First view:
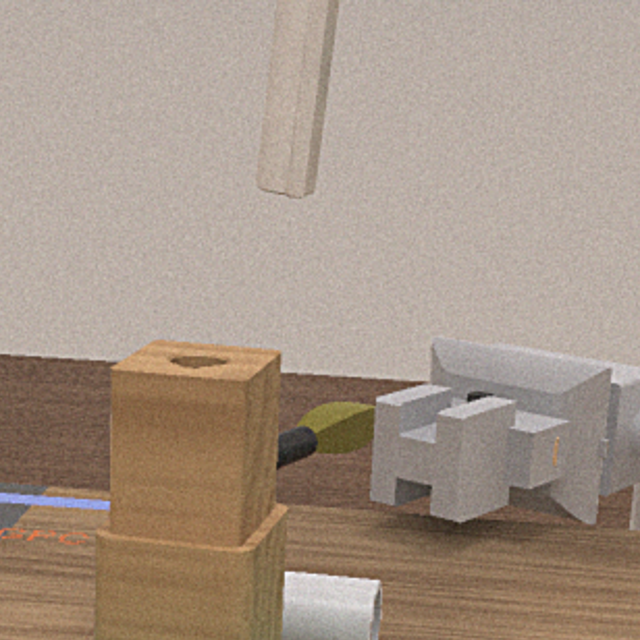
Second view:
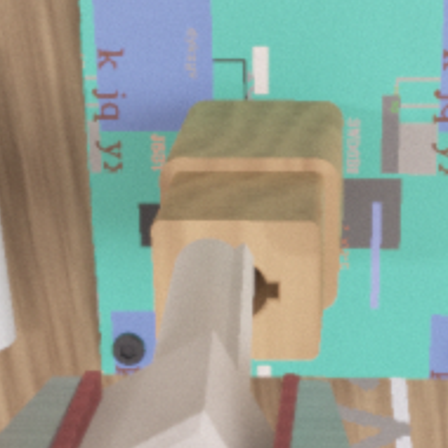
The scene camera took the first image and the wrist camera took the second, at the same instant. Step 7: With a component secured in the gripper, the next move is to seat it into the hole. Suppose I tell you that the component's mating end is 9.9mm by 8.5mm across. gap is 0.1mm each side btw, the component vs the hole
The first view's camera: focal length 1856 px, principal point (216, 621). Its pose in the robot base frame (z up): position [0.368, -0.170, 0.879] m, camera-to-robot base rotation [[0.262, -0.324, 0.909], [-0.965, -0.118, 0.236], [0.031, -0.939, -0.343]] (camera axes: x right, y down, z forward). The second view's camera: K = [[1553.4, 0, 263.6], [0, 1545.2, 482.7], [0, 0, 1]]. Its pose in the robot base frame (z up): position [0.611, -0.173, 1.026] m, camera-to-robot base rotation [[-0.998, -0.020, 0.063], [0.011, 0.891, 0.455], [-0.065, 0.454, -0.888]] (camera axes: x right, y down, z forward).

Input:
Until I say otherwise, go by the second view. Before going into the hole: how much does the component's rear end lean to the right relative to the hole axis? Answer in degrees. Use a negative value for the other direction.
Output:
2

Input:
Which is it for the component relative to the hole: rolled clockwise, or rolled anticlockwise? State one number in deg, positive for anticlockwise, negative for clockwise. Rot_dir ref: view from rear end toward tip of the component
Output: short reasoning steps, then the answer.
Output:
Across its tip, its midline runs from (173, 291) to (244, 252)
Matched to the hole, that would run from (168, 272) to (249, 271)
So it's rolled about 29° anticlockwise
Answer: 29

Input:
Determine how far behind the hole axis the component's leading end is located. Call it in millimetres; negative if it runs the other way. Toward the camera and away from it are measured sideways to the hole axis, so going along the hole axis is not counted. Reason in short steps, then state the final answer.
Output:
The second view: tip at (209, 271), hole at (236, 291)
The first view: tip at (285, 189), hole at (198, 359)
Let g be the gap along the axis, d the offset away from the second view's camera, and s the offset to the right in the second view
s ≈ -4.1 mm
In the second view it looks -1.6 mm out along the axis: 0.35 g + 0.94 d + 0.03 s = -1.6
In the first view it looks 24.4 mm out along the axis: 0.98 g + 0.11 d - 0.18 s = 24.4
Solving: g = 25.4 mm, d = -11.0 mm
Answer: -11.0

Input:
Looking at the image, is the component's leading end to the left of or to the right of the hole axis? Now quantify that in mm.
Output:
Left, 4.1 mm

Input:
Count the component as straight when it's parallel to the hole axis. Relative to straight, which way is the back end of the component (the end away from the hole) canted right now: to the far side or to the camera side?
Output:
Camera side

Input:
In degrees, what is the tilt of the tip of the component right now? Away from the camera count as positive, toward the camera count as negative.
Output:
+6°
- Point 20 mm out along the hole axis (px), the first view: (202, 223)
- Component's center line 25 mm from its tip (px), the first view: (307, 7)
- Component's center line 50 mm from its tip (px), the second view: (190, 401)
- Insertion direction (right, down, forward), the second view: [0.07, -0.45, 0.89]
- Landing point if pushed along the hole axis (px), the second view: (227, 209)
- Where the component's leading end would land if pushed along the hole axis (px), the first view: (277, 364)

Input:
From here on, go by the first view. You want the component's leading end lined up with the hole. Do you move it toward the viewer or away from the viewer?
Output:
Away

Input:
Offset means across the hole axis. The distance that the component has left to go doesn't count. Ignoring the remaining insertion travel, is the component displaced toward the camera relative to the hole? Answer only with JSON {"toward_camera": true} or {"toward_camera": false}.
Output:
{"toward_camera": true}

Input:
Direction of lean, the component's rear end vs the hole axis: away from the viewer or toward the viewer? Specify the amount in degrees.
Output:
Toward, 5 degrees
